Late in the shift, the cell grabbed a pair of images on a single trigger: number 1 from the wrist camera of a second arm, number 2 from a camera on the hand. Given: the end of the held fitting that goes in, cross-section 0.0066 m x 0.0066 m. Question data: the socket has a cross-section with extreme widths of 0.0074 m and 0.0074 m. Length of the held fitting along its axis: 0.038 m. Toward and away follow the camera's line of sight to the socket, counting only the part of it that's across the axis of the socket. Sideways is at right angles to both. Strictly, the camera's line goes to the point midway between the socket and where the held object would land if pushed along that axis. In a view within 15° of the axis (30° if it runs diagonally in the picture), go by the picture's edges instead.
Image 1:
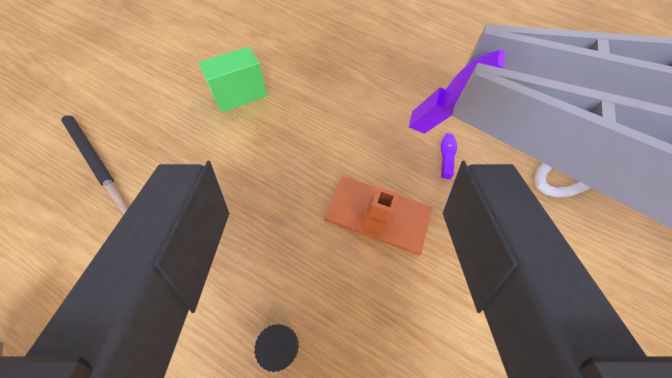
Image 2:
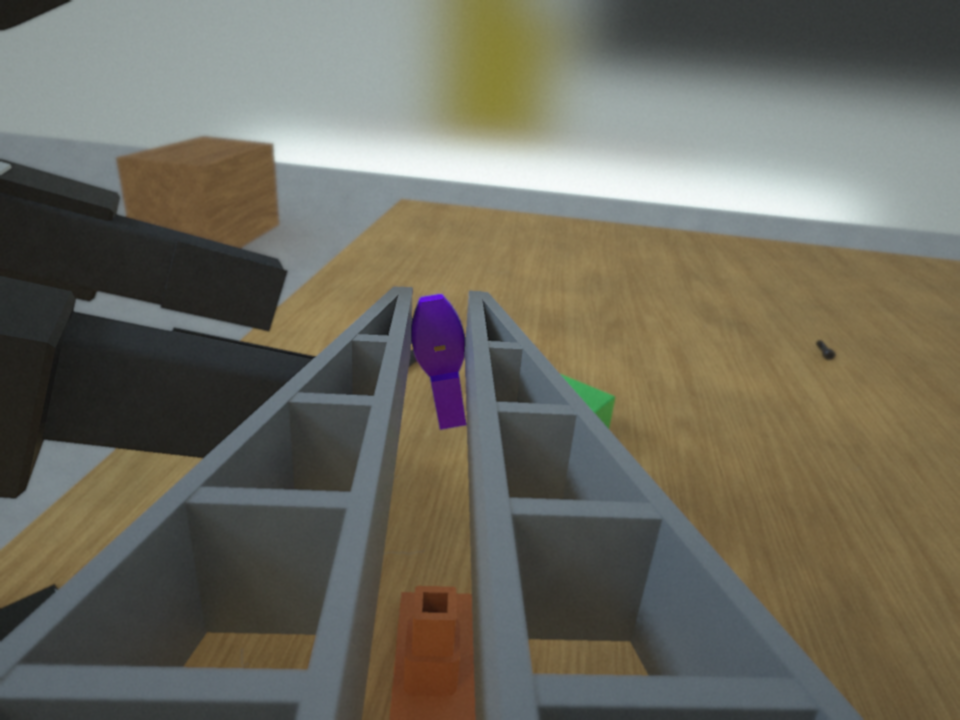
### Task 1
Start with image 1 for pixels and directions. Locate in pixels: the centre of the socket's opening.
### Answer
x=385, y=199
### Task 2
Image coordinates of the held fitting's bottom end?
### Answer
x=417, y=122
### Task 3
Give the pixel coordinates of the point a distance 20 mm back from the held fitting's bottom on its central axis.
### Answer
x=453, y=95
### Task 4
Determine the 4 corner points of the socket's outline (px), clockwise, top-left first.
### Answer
x=381, y=191, x=393, y=196, x=390, y=207, x=377, y=202
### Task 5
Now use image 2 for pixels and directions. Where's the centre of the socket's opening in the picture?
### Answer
x=435, y=602
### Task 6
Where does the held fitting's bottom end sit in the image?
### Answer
x=451, y=418
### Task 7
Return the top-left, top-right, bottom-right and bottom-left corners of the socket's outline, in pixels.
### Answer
x=423, y=592, x=448, y=592, x=448, y=613, x=421, y=612
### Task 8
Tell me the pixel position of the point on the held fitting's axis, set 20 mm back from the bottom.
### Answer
x=441, y=360
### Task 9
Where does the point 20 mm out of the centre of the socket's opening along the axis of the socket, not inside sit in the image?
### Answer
x=438, y=550
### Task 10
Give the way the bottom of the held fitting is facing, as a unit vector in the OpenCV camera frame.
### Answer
[0.08, 0.70, 0.71]
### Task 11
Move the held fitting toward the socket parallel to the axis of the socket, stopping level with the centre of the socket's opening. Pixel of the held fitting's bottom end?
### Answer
x=439, y=599
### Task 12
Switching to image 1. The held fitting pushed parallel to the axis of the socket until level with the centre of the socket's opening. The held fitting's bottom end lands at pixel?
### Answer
x=384, y=196
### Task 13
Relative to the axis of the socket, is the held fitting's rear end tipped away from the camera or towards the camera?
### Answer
towards
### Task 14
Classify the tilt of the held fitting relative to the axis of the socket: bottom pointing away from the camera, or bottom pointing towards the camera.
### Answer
away
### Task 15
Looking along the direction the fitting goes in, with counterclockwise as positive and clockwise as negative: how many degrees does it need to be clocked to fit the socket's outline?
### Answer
-7.1°
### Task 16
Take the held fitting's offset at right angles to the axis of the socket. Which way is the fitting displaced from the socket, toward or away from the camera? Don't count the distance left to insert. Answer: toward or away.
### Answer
away
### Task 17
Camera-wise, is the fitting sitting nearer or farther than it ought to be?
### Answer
farther
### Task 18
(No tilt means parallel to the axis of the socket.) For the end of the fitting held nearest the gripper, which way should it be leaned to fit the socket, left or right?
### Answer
left
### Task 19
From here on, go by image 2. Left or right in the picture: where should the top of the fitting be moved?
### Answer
Right
